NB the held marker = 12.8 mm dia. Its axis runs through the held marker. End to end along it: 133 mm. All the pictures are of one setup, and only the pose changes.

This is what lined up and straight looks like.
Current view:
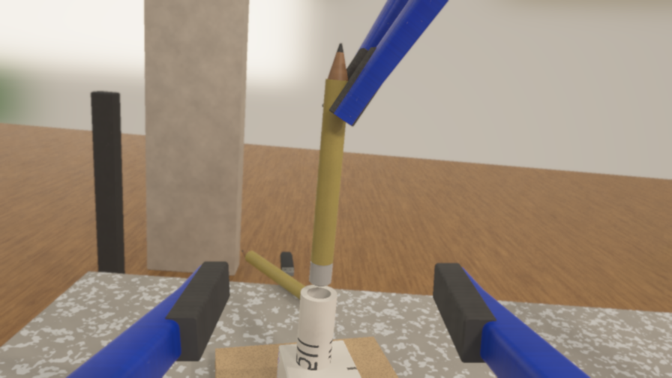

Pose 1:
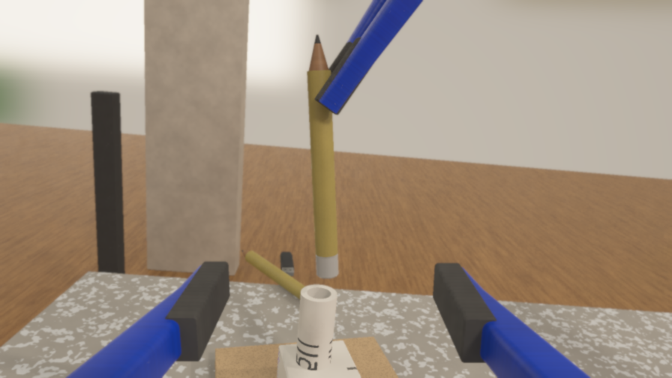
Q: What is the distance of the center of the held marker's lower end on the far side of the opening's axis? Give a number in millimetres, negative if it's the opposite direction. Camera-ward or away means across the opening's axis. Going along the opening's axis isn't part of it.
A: 1

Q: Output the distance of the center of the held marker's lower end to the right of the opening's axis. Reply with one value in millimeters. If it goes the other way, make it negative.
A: 4

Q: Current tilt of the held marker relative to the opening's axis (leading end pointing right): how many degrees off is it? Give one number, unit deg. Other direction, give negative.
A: 7
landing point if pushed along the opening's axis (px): (325, 293)

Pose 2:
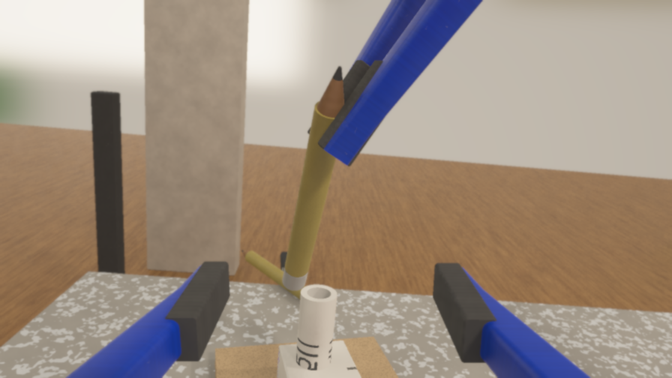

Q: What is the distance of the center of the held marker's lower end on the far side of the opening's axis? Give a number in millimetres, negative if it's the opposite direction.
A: -12

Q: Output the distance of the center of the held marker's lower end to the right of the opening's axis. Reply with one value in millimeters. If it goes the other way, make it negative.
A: -15

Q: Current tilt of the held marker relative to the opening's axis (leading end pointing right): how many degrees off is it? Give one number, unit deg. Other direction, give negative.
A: -6
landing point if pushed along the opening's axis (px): (292, 301)

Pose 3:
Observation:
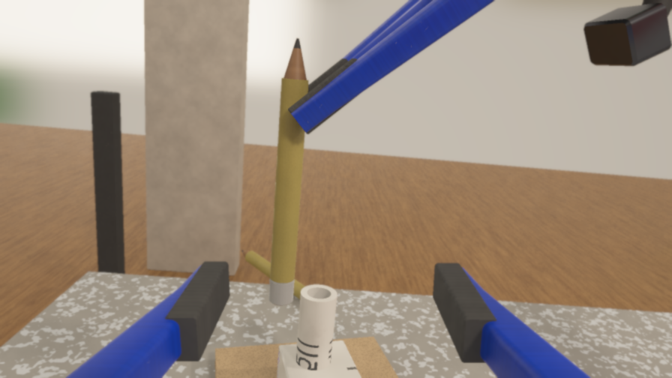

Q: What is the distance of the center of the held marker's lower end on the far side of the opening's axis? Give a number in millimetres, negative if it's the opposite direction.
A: -23

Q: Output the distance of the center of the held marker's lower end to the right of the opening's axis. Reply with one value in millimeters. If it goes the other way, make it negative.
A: -21

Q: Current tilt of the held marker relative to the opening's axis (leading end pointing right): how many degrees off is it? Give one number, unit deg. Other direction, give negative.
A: 0
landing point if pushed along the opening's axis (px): (280, 311)

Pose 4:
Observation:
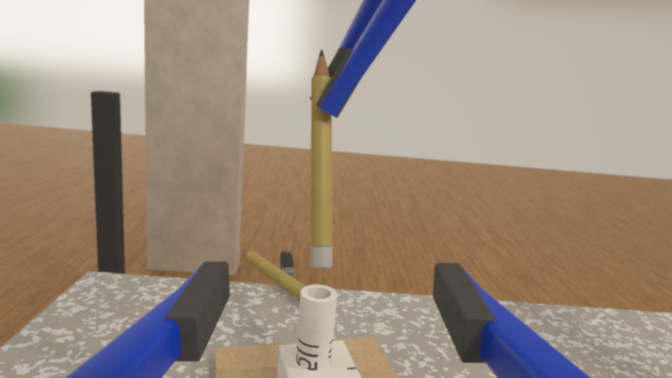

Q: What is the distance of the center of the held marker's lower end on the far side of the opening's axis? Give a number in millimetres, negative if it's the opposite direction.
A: 8

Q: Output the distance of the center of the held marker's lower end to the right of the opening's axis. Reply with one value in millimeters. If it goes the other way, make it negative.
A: 0

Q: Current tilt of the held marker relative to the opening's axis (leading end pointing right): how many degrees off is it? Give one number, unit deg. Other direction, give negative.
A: 5
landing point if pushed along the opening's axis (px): (319, 286)
